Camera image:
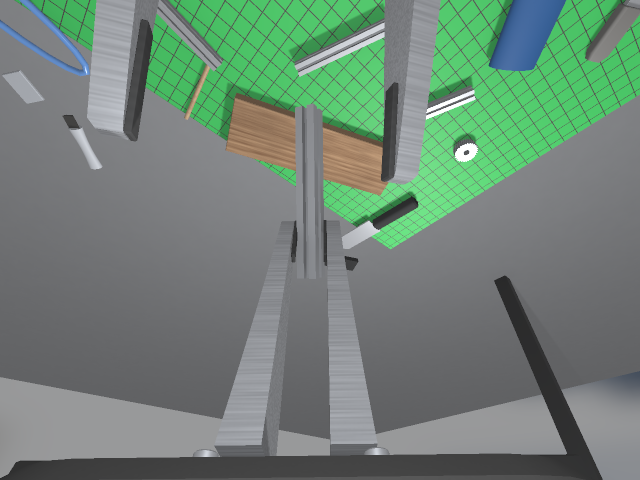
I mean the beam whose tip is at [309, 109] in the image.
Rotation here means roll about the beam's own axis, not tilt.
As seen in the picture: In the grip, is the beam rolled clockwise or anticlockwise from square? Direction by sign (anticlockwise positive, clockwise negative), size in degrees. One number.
24.7

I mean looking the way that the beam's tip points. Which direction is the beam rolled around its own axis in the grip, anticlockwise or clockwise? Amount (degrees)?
24.7° anticlockwise

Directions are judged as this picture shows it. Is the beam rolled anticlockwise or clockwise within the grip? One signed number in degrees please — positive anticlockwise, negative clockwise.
24.7
